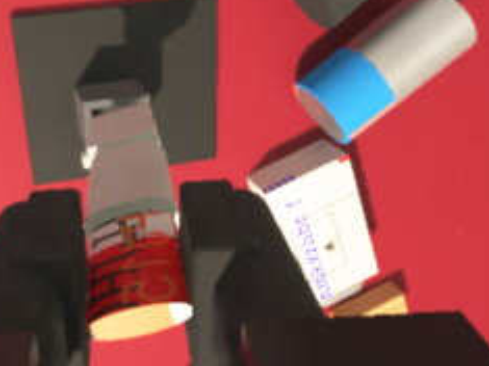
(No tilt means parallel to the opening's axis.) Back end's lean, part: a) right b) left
b
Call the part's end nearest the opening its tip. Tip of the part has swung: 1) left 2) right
2
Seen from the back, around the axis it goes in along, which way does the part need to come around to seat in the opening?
Clockwise
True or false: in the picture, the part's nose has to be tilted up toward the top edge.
False
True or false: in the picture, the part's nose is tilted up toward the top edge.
True
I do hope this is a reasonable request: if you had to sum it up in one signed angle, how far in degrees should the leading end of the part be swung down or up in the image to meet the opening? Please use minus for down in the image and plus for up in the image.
-2°
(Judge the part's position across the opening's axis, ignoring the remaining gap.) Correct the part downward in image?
Yes
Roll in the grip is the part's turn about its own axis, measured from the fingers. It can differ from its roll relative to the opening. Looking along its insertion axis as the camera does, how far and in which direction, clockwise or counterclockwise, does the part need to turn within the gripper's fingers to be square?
It needs to turn 13° clockwise in the fingers.
